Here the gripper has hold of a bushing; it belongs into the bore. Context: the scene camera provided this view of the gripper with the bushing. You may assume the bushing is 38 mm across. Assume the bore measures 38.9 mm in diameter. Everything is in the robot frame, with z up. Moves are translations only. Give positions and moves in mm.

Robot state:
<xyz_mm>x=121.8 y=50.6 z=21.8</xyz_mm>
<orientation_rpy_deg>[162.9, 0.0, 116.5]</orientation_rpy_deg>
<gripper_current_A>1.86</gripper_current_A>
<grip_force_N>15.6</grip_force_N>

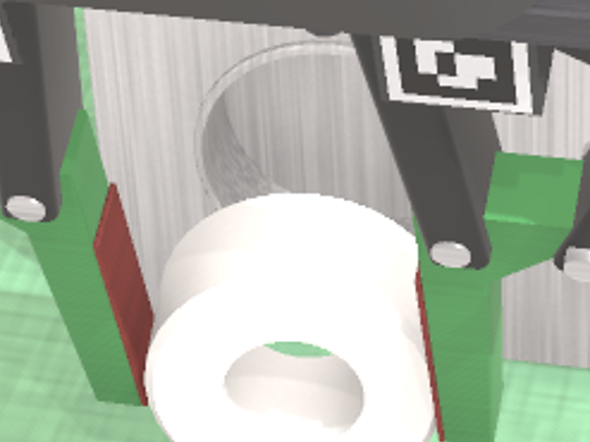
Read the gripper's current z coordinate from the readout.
21.8
